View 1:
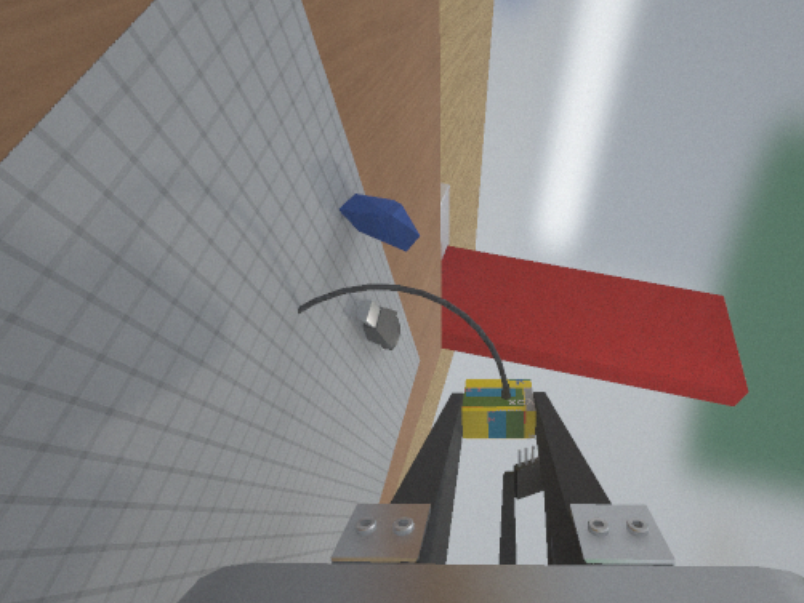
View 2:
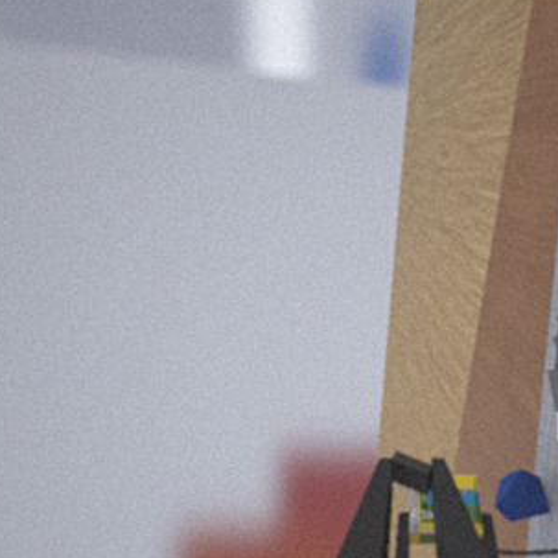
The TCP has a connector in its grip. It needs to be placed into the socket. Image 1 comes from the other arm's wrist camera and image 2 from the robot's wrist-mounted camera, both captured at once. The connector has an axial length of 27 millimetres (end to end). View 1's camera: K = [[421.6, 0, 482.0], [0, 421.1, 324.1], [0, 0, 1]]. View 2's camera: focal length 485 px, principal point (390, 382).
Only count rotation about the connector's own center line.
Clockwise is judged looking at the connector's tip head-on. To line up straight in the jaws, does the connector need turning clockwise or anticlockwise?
clockwise

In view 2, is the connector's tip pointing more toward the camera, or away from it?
away

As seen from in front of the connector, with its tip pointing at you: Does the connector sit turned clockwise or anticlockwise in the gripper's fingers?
anticlockwise
